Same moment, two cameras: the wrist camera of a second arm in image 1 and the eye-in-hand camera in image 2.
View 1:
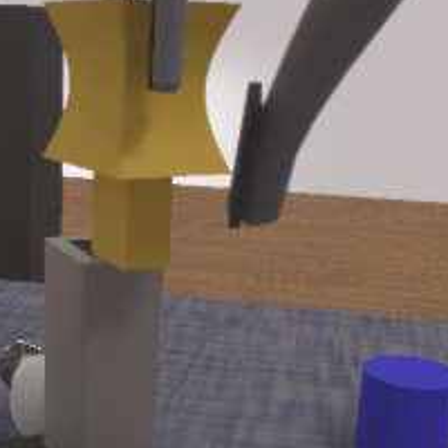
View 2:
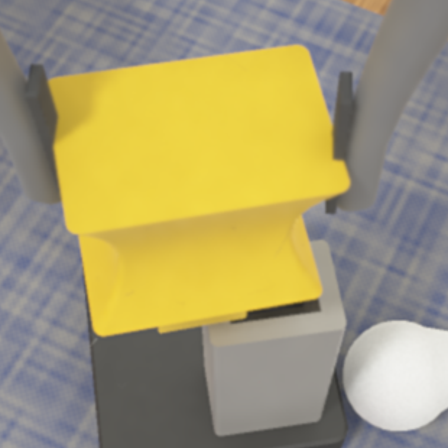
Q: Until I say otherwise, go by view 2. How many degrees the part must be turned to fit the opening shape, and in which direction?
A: 3° clockwise
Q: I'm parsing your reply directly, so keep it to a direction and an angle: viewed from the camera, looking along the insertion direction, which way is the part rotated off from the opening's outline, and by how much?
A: counterclockwise 3°
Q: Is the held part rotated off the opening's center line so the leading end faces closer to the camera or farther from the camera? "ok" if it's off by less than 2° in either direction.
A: ok
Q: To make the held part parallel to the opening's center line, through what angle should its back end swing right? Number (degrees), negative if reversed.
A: -1
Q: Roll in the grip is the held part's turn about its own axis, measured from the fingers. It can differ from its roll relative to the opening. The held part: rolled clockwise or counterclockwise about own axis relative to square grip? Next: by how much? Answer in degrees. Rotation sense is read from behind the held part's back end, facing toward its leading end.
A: counterclockwise, 14°
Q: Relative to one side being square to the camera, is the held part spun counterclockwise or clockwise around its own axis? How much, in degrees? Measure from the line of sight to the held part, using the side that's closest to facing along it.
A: counterclockwise, 10°
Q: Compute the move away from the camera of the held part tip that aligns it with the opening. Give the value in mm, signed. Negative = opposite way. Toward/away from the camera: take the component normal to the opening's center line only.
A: 3
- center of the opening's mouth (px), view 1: (103, 247)
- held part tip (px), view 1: (129, 260)
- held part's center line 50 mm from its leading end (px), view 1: (136, 41)
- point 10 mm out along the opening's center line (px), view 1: (104, 208)
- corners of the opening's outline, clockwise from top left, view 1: (66, 240), (111, 237), (141, 255), (94, 258)
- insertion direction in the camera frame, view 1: [-0.04, 0.95, 0.31]
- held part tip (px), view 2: (197, 302)
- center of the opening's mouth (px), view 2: (271, 291)
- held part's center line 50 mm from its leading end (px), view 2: (195, 164)
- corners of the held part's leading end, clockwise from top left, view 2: (152, 287), (232, 273), (243, 318), (161, 332)
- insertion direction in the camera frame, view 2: [-0.03, 0.44, 0.90]
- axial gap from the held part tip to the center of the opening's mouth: 0 mm
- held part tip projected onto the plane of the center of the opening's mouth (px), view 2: (197, 303)
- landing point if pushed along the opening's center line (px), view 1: (129, 262)
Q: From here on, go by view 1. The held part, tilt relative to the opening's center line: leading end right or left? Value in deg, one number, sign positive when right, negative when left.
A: 0
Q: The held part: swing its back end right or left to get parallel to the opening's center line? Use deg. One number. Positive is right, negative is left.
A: 0
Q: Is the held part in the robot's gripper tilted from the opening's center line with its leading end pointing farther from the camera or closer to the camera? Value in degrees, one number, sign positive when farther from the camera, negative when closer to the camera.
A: -1
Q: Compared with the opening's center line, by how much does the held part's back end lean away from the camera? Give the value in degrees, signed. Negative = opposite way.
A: 1
